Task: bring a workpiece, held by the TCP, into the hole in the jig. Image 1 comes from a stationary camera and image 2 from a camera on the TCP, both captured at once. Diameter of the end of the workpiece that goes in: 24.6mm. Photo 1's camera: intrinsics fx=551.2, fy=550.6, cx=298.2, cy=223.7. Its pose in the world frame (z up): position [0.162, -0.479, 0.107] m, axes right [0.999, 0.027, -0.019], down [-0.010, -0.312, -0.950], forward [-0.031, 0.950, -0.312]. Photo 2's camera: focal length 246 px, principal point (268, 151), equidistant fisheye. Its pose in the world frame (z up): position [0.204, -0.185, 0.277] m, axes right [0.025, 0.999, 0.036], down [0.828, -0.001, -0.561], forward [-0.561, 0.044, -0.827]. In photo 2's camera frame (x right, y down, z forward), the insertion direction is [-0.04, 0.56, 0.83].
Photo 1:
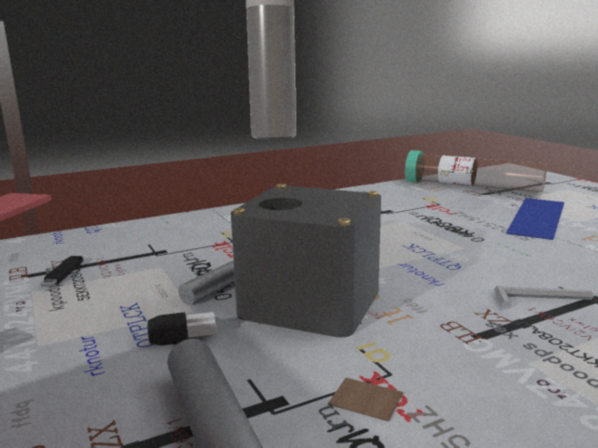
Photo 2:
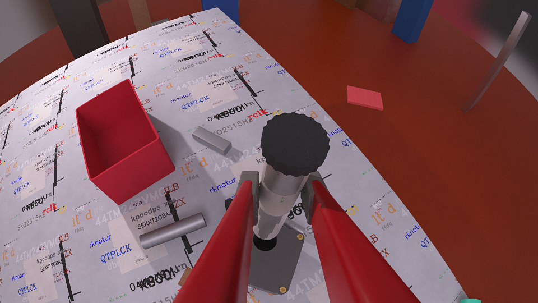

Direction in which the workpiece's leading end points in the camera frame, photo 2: [-0.11, 0.56, 0.82]
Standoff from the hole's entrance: 38.0 mm

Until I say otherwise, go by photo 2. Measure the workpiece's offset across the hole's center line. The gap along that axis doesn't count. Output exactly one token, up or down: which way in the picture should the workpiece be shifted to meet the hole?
down

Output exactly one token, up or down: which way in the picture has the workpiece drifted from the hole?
up
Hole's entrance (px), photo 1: (280, 203)
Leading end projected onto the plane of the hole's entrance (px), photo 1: (276, 203)
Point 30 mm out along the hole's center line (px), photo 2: (265, 232)

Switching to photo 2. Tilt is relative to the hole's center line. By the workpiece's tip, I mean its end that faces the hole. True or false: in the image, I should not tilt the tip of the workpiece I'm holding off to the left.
True

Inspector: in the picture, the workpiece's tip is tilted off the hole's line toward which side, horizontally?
Left
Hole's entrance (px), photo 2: (265, 239)

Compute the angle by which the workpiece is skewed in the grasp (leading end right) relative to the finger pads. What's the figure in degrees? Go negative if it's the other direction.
-6.3

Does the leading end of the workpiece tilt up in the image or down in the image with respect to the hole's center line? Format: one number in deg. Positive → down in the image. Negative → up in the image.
0.2

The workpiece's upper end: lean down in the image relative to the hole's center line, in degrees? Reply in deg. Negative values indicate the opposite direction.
-0.2
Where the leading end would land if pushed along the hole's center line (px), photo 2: (265, 237)
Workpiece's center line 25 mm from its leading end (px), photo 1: (272, 90)
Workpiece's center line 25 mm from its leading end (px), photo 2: (269, 218)
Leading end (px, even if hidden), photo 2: (266, 227)
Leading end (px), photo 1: (274, 137)

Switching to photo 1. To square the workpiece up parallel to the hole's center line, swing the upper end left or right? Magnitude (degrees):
0.2° left
